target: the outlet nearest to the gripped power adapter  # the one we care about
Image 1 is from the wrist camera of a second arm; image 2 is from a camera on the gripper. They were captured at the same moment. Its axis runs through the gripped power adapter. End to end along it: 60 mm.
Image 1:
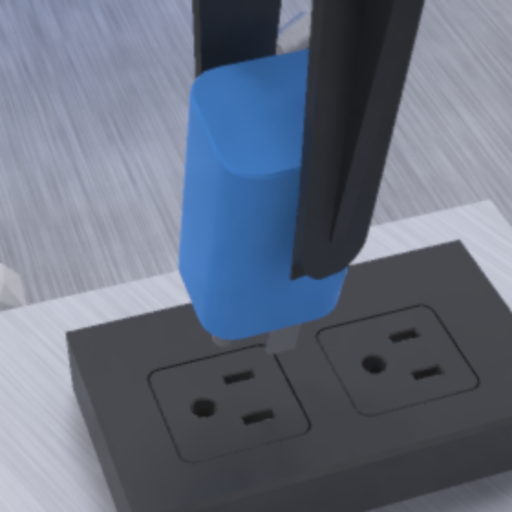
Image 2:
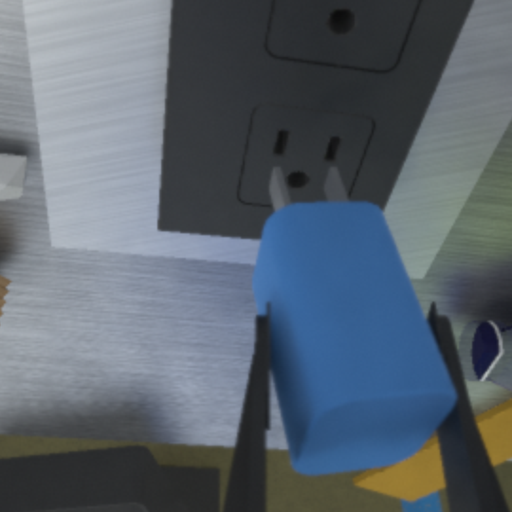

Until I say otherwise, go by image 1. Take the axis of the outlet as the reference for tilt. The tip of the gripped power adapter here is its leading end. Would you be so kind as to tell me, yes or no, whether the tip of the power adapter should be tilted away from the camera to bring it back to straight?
No

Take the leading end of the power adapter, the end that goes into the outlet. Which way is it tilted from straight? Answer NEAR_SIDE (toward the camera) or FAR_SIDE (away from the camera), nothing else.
FAR_SIDE

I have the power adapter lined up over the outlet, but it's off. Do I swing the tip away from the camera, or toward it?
Toward the camera.

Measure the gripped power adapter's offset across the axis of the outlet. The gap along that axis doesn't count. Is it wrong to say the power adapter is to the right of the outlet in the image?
No

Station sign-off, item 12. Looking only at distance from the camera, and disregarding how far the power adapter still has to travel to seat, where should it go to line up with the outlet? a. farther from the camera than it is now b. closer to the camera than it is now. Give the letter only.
b

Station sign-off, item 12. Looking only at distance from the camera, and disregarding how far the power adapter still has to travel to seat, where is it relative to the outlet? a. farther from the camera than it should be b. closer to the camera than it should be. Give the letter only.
a

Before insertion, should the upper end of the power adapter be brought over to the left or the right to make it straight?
left

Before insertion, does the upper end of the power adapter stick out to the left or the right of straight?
right
